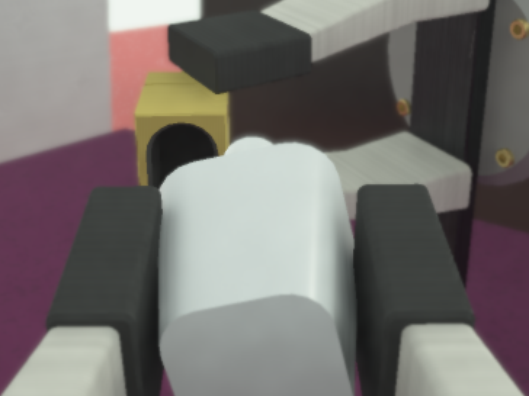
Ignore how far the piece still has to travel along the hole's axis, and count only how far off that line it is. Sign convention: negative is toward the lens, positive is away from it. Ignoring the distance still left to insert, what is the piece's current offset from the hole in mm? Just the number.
-10.1

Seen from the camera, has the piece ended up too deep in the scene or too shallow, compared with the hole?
Too shallow

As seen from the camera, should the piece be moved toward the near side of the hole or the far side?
far

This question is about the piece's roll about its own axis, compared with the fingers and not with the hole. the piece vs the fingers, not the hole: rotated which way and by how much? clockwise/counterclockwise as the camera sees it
counterclockwise, 13°

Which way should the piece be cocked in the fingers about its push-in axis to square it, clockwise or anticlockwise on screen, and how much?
clockwise, 13°

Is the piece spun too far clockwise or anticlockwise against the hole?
anticlockwise

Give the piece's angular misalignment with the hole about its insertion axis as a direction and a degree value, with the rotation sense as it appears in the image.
anticlockwise 13 deg

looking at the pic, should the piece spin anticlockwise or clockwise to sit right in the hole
clockwise

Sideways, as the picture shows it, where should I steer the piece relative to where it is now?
Further left

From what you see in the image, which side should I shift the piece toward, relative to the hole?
The left

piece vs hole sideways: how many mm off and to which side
13.4 mm, right

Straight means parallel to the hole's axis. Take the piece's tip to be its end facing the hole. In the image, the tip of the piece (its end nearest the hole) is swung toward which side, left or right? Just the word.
right
